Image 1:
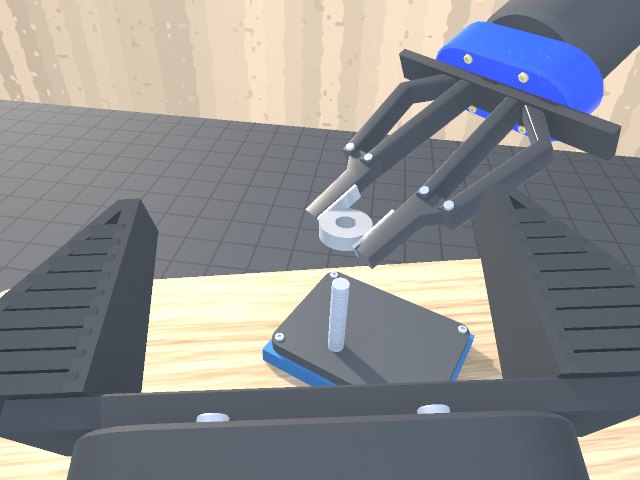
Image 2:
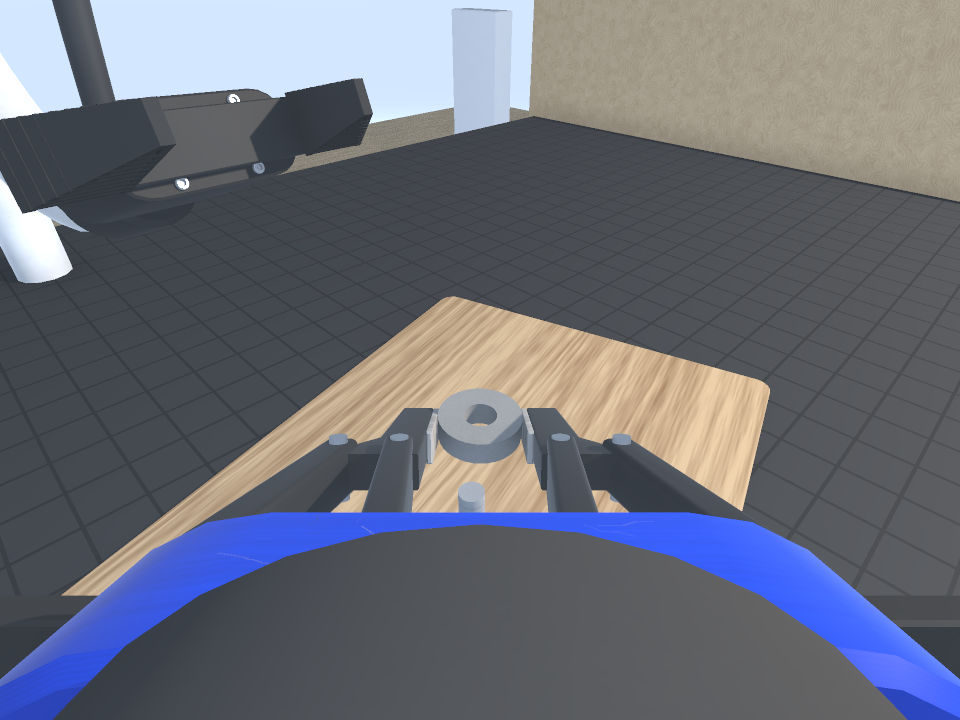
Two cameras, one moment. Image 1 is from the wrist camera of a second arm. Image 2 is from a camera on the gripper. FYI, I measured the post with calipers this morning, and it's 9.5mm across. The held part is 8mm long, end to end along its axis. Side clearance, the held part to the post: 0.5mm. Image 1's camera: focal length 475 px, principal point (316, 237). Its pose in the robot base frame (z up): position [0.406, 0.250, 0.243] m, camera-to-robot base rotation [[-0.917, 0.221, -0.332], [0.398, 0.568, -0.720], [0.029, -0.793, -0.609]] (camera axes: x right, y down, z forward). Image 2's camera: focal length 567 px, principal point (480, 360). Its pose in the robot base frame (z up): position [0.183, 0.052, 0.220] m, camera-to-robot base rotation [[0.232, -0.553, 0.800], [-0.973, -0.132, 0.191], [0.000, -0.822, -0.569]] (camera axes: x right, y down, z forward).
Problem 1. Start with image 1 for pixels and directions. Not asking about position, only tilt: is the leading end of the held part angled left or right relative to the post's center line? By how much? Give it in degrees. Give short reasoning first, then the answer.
Leading end at (344, 235)
10 mm back along its center line: (346, 219)
If it were straight, that would be at (346, 219)
The difference has a component of 0.2 px left
At about 2.04 px/mm, that's 0.2 / 2.04 = 0.1 mm
Its top leans asin(0.1 / 10) = 1° that way, so its leading end points right
Answer: 1 degree right
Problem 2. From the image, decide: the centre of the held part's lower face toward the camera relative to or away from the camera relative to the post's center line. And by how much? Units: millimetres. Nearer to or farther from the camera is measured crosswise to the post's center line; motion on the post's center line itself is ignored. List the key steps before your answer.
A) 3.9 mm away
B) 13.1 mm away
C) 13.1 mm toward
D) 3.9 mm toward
Image 1: leading end at (344, 235), post at (340, 283)
Image 2: leading end at (479, 434), post at (471, 491)
Let g be the gap along the axis, d the offset away from image 1's camera, and s the offset to the right in image 1
s ≈ 0.1 mm
In image 1 it looks 24.1 mm out along the axis: 0.73 g + 0.68 d = 24.1
In image 2 it looks 17.6 mm out along the axis: 0.67 g - 0.51 d - 0.54 s = 17.6
Solving: g = 29.3 mm, d = 3.9 mm
Answer: A
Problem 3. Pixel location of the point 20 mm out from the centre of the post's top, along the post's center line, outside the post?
(343, 254)
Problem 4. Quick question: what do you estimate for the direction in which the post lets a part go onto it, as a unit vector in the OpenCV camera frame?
[-0.03, 0.79, 0.61]
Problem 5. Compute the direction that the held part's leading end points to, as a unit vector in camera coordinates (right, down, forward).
[-0.02, 0.81, 0.59]
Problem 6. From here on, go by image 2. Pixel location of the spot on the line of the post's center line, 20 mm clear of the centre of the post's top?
(471, 449)
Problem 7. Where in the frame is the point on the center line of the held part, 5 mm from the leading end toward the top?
(480, 422)
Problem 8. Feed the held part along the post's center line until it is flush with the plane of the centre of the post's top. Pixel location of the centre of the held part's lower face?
(479, 497)
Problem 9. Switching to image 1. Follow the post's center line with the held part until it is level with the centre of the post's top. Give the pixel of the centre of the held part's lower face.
(341, 278)
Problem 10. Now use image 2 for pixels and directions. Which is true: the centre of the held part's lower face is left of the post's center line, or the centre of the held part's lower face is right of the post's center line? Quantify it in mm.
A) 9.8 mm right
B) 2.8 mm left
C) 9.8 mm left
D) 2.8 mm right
D
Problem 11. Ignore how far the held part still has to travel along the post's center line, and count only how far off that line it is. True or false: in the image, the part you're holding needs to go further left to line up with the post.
True
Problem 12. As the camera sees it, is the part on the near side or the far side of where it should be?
the near side
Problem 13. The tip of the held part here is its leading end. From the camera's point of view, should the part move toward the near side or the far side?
Toward the far side.
